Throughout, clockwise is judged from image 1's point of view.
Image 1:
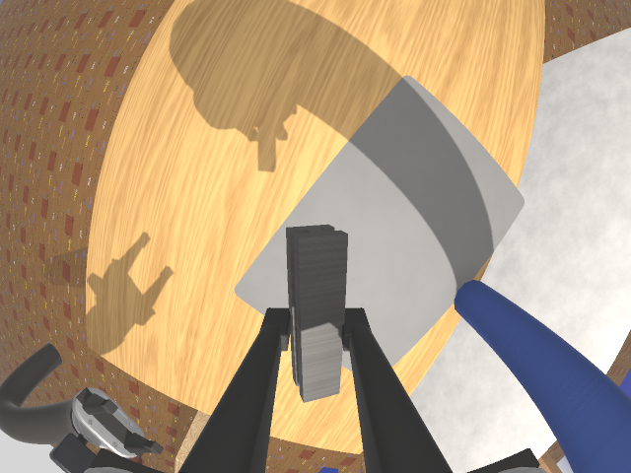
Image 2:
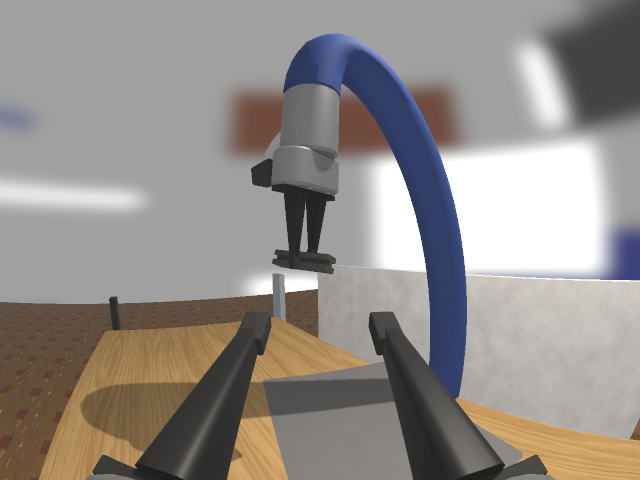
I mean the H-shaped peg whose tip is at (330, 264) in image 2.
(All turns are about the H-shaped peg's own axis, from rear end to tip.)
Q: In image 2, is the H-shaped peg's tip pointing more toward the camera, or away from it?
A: Toward

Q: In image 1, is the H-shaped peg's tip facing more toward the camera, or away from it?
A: Away

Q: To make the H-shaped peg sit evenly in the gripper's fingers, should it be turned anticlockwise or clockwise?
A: Clockwise
